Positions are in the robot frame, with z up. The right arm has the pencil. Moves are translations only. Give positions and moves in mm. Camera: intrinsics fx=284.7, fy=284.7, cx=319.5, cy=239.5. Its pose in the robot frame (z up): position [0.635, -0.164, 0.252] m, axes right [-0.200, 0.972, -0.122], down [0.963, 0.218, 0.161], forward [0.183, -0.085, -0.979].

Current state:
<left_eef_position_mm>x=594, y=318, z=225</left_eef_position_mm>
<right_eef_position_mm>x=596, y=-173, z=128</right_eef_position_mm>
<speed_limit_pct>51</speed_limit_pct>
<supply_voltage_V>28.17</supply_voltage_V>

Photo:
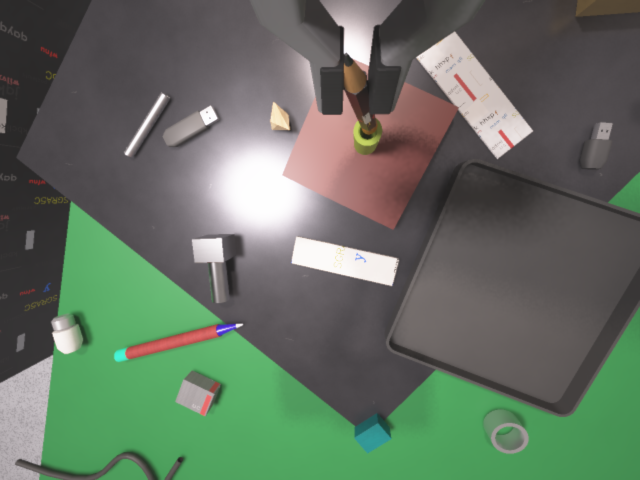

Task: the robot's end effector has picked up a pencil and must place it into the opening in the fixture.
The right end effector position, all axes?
x=596, y=-173, z=128
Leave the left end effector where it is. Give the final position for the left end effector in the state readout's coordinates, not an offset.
x=594, y=318, z=225
